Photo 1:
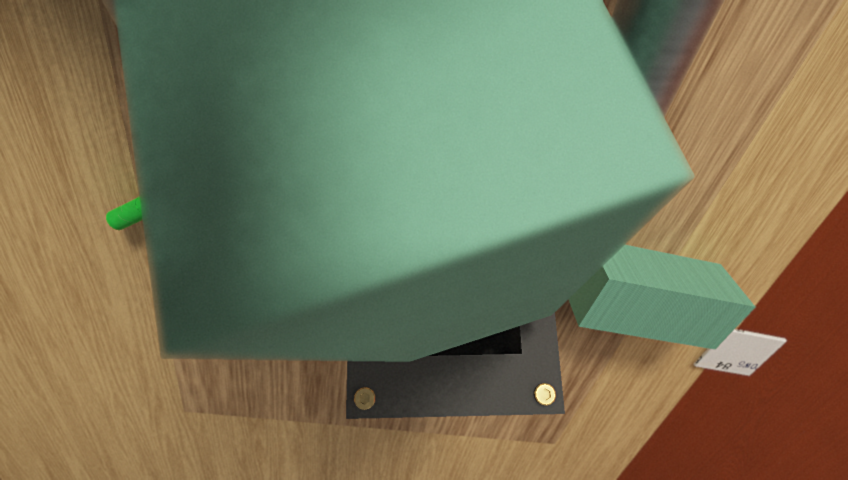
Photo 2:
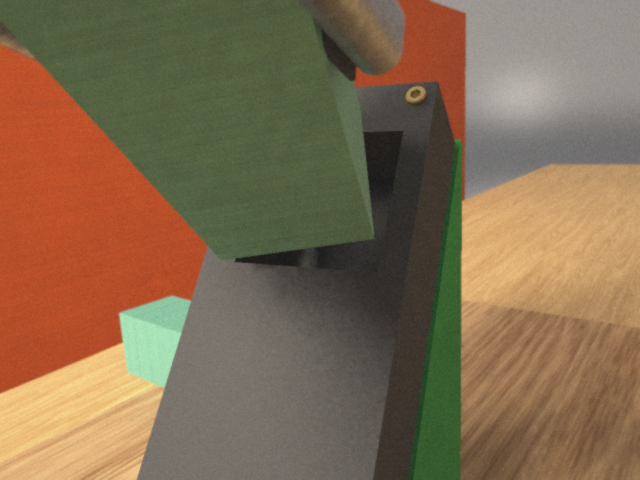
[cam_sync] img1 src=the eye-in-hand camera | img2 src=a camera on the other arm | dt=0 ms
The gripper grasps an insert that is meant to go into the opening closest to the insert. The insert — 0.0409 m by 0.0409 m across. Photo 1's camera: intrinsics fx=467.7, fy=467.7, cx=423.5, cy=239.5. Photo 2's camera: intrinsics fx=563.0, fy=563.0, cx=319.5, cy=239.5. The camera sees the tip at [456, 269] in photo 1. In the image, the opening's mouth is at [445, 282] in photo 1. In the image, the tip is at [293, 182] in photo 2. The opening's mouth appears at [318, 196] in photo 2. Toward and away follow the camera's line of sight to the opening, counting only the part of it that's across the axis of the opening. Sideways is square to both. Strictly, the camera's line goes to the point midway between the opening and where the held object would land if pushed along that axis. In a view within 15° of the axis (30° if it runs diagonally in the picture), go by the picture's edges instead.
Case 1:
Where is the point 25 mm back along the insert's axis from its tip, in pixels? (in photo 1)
[446, 249]
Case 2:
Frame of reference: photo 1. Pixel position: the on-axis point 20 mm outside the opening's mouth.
[448, 267]
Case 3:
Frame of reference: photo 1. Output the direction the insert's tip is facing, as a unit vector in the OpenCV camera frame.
[0.16, 0.25, 0.95]
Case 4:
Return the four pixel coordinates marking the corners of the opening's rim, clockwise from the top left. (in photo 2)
[270, 135], [403, 130], [377, 272], [234, 262]
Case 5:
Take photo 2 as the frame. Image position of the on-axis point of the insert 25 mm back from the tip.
[267, 128]
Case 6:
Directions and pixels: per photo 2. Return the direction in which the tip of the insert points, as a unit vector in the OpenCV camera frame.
[0.21, 0.42, 0.88]
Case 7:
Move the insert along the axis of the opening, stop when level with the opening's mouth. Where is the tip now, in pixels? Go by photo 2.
[308, 201]
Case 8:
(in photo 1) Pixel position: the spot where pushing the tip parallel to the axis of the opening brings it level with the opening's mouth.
[454, 277]
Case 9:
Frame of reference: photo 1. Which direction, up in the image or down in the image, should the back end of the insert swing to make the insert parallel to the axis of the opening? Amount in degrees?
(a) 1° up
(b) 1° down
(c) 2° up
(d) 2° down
c
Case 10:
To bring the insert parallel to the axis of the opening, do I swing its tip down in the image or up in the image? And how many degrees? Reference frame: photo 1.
down, 2°
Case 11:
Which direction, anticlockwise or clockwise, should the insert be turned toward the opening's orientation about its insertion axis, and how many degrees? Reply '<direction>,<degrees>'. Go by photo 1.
clockwise,16
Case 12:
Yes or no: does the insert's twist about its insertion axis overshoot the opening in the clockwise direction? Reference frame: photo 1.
No
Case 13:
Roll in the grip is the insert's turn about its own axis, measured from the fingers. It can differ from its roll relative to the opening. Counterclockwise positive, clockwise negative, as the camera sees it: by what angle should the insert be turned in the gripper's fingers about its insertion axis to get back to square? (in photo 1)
-16°
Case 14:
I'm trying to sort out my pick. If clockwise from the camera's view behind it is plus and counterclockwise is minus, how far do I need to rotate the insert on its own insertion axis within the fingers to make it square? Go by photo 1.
16°
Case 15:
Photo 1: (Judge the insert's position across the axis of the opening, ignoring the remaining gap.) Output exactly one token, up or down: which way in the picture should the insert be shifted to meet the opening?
down
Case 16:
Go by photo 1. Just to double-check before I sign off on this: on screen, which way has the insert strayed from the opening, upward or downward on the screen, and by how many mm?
Upward, 2 mm
